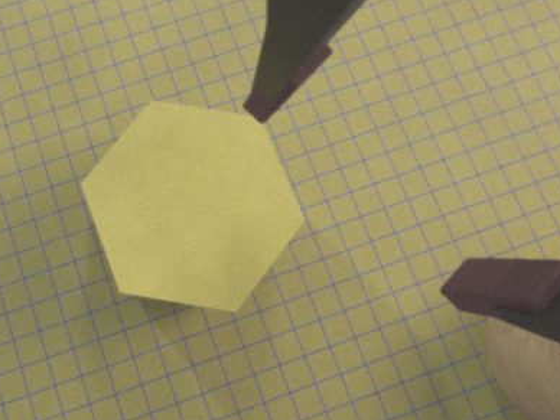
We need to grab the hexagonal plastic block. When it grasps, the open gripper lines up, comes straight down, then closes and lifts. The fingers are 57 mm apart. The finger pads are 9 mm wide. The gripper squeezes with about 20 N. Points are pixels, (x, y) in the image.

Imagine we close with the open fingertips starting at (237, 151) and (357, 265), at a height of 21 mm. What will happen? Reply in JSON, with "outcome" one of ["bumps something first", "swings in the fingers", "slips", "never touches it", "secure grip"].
{"outcome": "bumps something first"}
